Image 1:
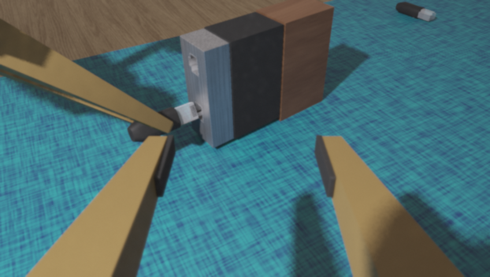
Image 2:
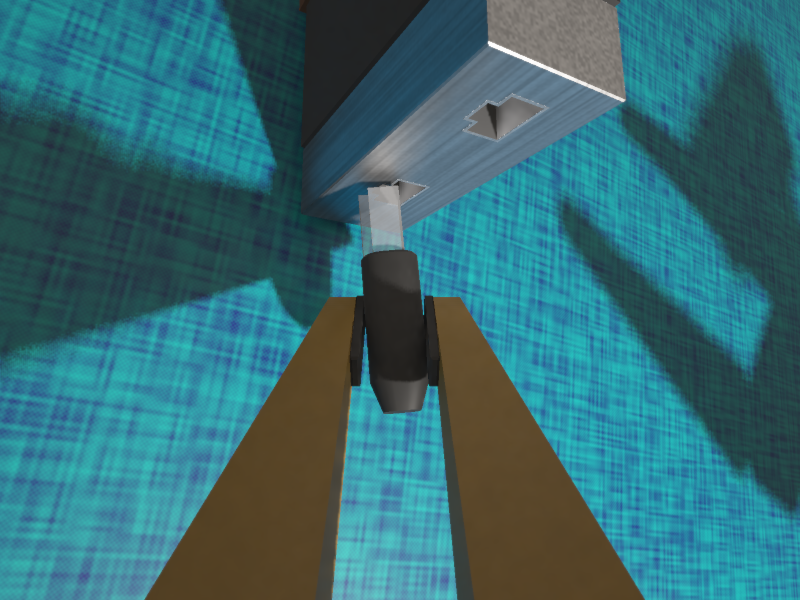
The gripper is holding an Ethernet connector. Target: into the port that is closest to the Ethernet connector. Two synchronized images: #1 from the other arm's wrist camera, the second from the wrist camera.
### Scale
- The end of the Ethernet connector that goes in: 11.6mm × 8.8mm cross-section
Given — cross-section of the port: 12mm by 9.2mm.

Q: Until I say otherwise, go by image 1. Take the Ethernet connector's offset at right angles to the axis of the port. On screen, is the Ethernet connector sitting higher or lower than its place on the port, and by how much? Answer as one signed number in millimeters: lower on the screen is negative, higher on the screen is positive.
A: +2.7 mm
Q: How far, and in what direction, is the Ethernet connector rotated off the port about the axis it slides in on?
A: 30 degrees counterclockwise
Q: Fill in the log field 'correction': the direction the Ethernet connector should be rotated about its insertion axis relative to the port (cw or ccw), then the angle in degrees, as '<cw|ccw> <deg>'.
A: cw 30
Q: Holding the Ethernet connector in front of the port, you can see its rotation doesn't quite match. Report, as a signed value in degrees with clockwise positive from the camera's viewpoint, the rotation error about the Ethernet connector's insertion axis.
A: -30 degrees
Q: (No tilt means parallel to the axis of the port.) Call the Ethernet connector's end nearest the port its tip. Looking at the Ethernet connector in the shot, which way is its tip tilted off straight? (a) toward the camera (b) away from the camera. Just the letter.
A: b
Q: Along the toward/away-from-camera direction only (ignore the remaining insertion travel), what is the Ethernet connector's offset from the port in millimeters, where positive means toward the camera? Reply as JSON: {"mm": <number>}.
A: {"mm": -3.1}
